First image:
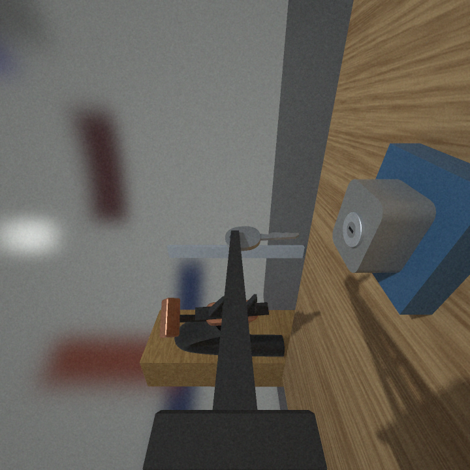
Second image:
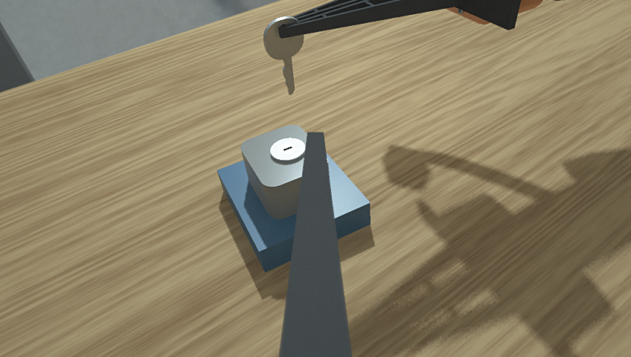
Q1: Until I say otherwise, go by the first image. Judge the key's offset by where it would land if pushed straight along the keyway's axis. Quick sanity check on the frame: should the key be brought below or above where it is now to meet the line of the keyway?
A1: Above

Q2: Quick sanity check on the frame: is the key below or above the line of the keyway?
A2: Below

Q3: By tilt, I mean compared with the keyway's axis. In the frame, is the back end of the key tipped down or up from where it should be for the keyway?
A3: down

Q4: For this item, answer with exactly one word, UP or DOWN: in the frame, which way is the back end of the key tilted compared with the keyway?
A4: DOWN

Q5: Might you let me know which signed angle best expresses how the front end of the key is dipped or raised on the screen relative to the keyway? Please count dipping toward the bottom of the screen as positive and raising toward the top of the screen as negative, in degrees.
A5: -3°

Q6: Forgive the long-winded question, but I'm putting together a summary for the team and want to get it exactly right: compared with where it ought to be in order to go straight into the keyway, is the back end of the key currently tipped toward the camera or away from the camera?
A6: Away

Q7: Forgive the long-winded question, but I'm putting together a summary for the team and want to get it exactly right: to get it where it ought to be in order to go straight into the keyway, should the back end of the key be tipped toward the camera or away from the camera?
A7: Toward

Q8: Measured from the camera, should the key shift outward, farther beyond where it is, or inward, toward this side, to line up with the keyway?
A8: Outward

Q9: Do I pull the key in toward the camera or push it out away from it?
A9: Push it out away from the camera, 8.4 mm.
